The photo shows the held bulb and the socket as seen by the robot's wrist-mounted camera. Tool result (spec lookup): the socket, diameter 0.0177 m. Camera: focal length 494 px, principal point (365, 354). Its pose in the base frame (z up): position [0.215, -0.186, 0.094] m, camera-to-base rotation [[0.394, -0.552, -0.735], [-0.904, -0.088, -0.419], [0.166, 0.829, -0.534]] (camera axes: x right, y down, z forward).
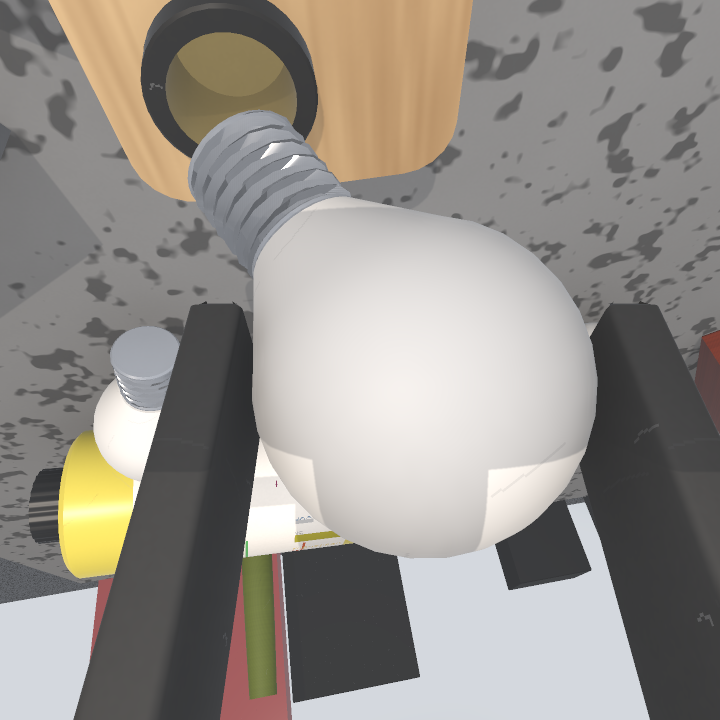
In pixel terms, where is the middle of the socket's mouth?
(233, 101)
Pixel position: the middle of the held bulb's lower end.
(242, 162)
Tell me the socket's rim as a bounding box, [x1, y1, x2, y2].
[165, 32, 296, 156]
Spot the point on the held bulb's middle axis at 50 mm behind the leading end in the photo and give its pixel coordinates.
(481, 462)
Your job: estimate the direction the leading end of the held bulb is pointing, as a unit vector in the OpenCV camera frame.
[-0.59, -0.76, 0.27]
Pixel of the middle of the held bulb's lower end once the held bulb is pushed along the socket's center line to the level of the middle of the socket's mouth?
(240, 125)
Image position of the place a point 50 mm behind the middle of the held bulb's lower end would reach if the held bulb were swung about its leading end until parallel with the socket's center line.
(262, 539)
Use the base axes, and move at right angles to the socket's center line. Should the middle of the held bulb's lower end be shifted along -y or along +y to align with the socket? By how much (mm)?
+y, 2 mm
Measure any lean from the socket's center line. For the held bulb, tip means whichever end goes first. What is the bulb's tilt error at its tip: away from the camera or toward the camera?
The tip is off by 7° toward the camera.
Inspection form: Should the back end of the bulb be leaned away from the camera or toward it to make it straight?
The back end should be leaned 7° toward the camera.
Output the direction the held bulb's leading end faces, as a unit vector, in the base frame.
[-0.01, 0.49, -0.87]
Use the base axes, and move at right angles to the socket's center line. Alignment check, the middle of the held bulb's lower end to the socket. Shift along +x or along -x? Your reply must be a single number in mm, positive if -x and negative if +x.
-3
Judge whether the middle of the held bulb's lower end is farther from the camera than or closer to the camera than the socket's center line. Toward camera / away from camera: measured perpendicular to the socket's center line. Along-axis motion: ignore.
Farther
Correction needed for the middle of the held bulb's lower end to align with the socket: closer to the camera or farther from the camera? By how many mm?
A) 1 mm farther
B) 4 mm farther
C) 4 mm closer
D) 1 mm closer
C
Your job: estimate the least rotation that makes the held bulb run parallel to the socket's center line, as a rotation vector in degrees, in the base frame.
[-29, -1, 0]
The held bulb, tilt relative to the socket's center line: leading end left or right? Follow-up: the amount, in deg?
Left, 28°
